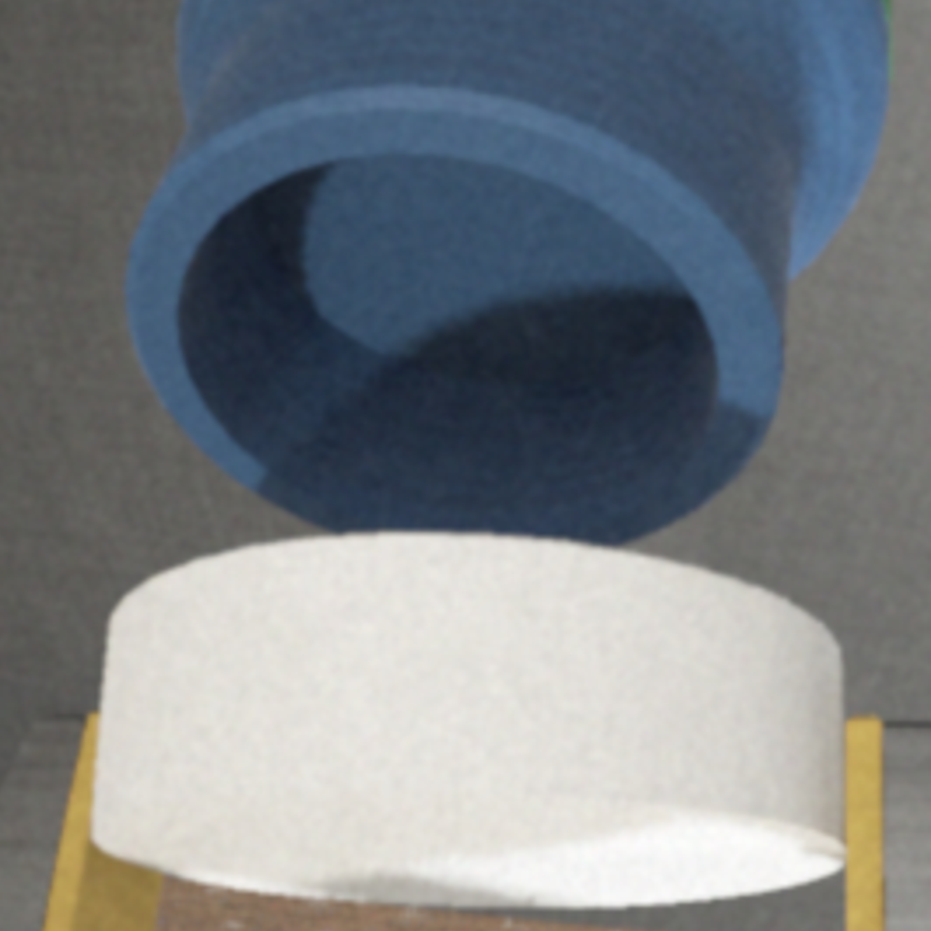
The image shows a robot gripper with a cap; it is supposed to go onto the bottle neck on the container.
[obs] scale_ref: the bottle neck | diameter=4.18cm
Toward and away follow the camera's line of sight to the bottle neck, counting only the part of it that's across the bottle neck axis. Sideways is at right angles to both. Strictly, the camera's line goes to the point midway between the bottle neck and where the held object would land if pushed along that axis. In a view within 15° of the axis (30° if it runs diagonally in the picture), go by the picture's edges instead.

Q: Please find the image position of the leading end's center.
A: (474, 666)

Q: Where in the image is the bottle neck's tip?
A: (441, 374)

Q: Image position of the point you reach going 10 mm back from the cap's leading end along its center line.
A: (470, 823)

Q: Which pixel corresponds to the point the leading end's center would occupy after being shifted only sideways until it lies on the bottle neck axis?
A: (402, 539)

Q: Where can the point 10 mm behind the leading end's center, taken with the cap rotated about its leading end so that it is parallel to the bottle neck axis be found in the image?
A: (454, 810)

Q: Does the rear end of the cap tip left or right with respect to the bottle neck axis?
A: Right

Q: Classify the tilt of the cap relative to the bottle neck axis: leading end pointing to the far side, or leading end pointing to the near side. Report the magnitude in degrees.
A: 13° to the near side

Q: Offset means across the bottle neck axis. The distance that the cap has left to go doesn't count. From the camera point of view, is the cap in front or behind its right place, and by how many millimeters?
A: Behind, 12.4 mm

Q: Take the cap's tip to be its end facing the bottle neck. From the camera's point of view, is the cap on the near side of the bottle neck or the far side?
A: The far side.
